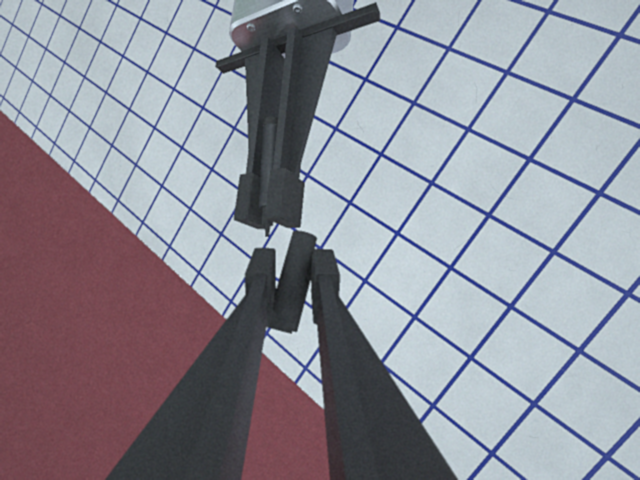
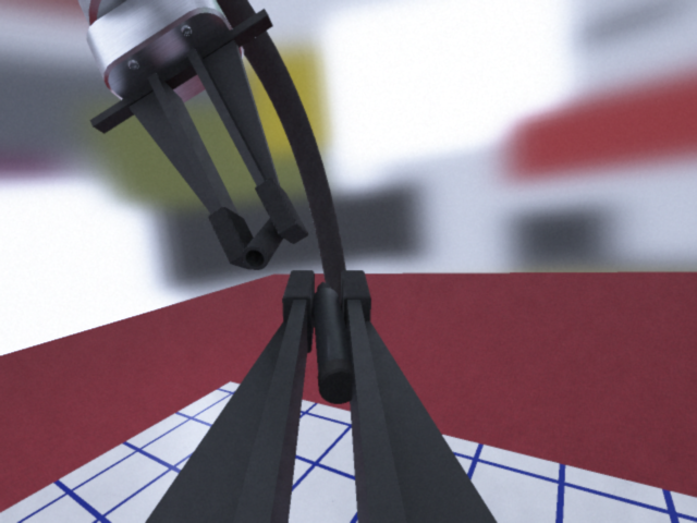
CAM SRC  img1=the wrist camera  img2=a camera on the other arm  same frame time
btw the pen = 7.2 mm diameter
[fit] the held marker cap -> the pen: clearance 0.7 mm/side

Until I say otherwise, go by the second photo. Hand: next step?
Tilt the held marker cap's tail end 11° left and 9° away from the camera, pivoting on its leading end. Move the held marker cap 31.6 mm right and 8.2 mm away from the camera. Then push it straight on.
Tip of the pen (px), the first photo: [267, 236]
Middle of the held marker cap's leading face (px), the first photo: [305, 234]
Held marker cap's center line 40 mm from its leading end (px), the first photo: [281, 318]
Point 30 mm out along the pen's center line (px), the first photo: [264, 291]
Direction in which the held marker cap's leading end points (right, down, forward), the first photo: [0.25, -0.93, 0.27]
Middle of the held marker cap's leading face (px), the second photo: [254, 258]
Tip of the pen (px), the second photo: [323, 284]
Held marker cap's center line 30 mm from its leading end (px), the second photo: [272, 233]
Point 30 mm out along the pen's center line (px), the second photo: [319, 262]
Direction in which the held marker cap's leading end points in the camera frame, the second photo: [-0.10, 0.42, -0.90]
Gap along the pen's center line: 4.8 mm
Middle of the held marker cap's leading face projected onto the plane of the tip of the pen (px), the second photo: [253, 261]
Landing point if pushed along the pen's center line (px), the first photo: [305, 225]
